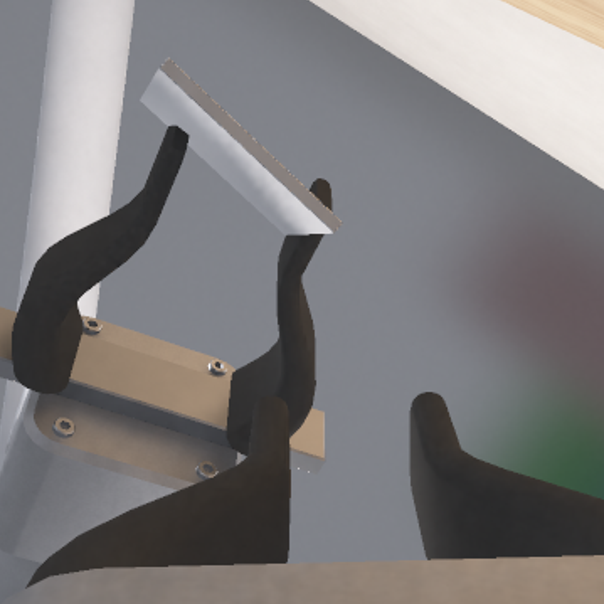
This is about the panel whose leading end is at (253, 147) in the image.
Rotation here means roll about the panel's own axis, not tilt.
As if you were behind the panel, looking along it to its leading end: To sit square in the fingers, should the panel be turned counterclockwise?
No
